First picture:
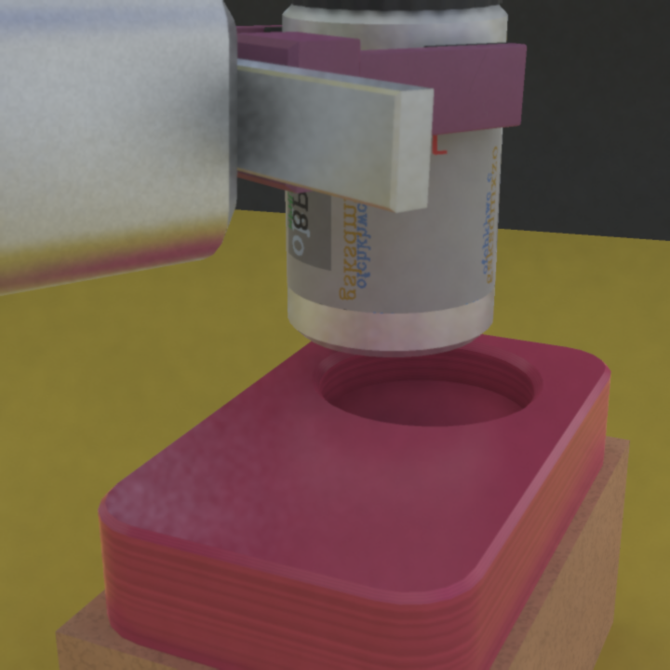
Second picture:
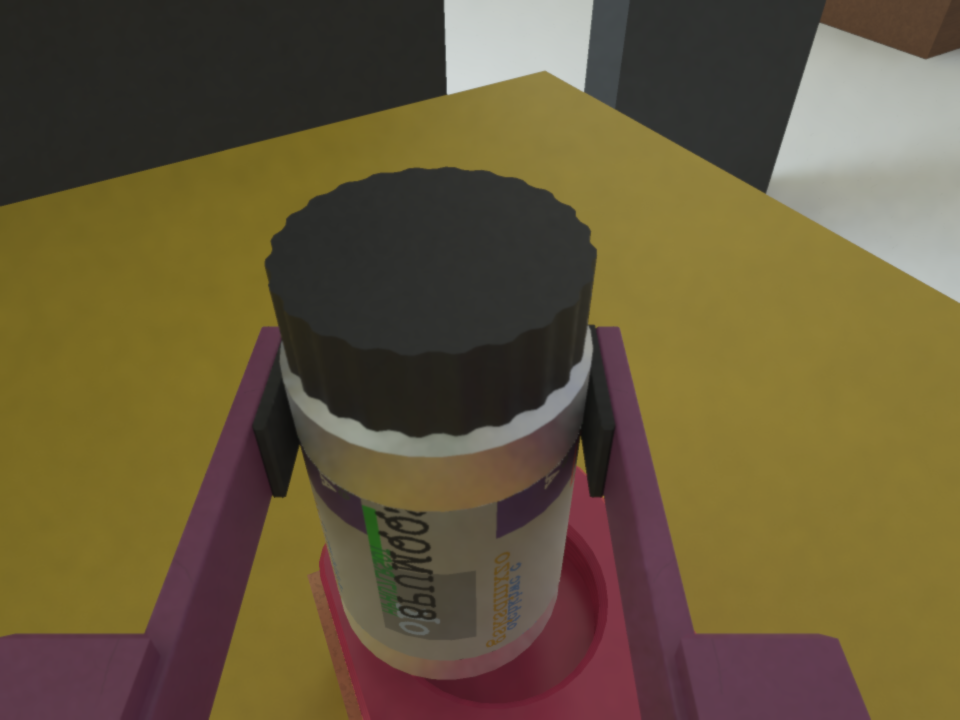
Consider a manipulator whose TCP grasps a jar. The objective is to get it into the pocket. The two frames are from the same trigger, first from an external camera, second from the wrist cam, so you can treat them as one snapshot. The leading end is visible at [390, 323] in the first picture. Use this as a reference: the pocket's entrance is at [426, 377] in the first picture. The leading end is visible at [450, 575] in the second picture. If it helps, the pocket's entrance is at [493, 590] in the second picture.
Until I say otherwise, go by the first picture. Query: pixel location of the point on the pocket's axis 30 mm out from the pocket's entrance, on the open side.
[430, 227]

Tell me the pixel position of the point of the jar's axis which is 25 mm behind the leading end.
[391, 198]

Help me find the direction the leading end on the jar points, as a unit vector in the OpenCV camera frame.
[0.00, 0.94, 0.35]

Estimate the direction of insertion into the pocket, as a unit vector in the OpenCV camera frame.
[0.01, 0.94, 0.35]

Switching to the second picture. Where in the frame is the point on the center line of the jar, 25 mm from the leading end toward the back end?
[445, 493]

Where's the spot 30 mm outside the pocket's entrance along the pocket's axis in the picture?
[495, 499]

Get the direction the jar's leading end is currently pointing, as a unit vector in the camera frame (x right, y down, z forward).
[0.00, 0.73, 0.68]

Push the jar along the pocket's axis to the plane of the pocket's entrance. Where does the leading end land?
[451, 601]

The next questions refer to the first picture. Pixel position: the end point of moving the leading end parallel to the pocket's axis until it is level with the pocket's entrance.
[389, 368]

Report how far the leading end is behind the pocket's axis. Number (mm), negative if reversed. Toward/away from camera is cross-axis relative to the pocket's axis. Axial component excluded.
+4.2

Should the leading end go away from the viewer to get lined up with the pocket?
No

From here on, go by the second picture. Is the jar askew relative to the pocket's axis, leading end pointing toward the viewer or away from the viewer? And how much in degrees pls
0.4° toward

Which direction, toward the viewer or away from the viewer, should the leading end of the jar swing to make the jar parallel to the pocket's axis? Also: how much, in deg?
0.4° away
